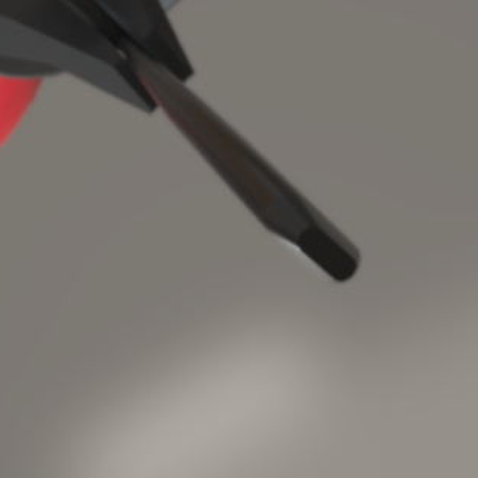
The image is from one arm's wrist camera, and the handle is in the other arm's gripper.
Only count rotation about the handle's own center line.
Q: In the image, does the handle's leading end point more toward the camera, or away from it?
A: Toward

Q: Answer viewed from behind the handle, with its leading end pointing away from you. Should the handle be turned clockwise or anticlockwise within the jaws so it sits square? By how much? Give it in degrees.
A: 7.3° anticlockwise

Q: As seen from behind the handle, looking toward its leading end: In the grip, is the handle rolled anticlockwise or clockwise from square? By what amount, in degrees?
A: 7.3° clockwise

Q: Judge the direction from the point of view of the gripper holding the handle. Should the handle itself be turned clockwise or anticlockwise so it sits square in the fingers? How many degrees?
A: 7.3° anticlockwise
